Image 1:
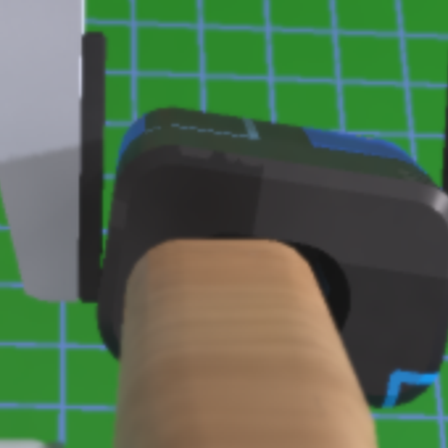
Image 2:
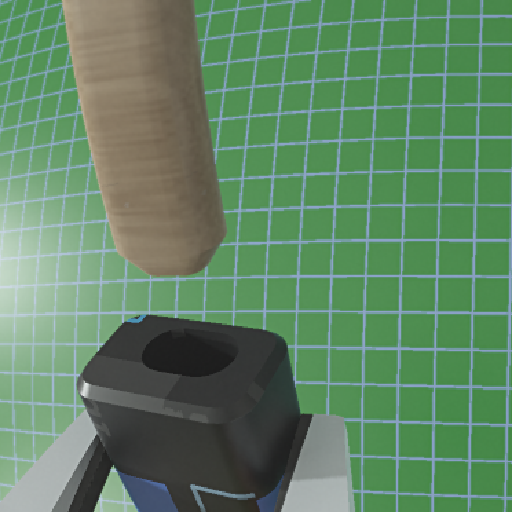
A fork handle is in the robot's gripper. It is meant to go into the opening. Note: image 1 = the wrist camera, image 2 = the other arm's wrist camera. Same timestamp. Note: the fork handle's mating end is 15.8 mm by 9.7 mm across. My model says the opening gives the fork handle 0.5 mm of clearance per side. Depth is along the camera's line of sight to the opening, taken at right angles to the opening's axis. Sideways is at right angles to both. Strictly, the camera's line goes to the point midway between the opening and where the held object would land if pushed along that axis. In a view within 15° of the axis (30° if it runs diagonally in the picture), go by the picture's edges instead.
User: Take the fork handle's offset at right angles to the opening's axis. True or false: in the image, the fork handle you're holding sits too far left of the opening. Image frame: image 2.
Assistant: False

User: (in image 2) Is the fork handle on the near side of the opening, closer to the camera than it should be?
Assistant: Yes

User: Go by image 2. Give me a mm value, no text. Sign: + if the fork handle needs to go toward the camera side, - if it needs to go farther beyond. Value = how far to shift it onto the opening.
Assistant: -5.6

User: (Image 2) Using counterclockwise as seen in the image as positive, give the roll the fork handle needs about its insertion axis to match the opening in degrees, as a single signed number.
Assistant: -9

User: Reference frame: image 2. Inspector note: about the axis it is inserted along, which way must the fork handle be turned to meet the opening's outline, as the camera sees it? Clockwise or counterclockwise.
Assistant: clockwise
